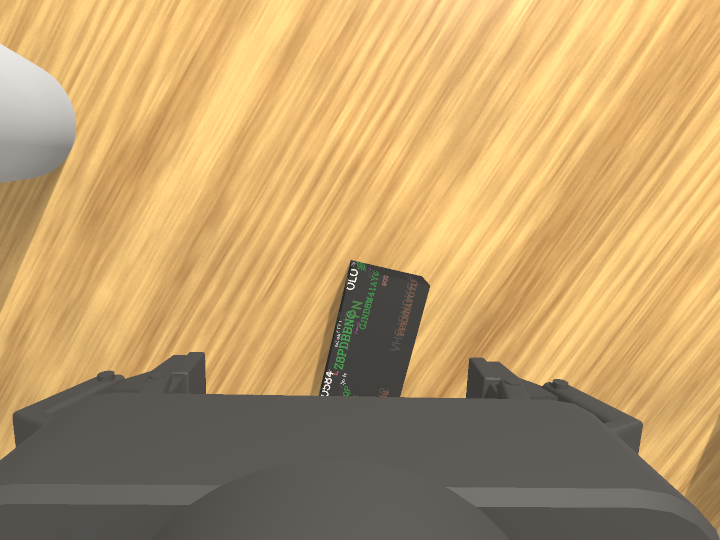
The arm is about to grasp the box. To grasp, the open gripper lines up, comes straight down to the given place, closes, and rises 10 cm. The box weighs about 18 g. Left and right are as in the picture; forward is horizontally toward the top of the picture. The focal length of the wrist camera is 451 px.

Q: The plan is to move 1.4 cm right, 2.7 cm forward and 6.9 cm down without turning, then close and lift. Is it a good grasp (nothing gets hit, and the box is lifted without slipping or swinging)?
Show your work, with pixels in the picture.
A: Open fingertips: (273, 272) and (459, 278)
Their height above the table: 0.4 cm
Way in: clear.
The fingers overlap it by 1.9 cm from their tips.
Width at the pads: 3.8 cm
Once gripped, the pads press on it head-on.
Weight: about 18 g
Center of mass: (367, 355), 3.9 cm horizontally from the middle of where it's gripped
The pads can hold that.
Answer: Yes

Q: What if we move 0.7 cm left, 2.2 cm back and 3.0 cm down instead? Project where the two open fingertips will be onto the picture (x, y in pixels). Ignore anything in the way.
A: (213, 401) and (429, 405)

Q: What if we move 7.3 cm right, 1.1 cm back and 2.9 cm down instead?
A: (400, 374) and (613, 378)

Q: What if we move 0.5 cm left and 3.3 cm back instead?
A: (198, 465) and (450, 467)

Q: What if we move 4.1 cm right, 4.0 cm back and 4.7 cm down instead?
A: (327, 418) and (520, 421)

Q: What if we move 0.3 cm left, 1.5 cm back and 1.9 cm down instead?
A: (215, 396) and (445, 400)

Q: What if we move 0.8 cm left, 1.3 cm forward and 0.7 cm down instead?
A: (187, 340) and (440, 345)

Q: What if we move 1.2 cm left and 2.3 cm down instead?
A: (192, 358) and (421, 363)

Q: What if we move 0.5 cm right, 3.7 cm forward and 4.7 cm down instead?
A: (244, 260) and (453, 266)
